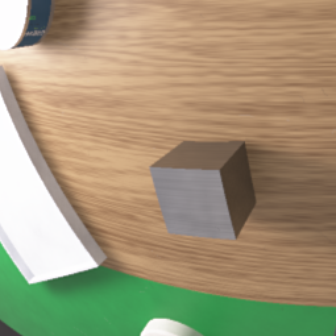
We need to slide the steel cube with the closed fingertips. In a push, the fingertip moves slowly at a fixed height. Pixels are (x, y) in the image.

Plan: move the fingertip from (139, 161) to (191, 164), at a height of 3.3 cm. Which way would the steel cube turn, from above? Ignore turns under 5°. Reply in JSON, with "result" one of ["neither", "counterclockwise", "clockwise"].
{"result": "clockwise"}
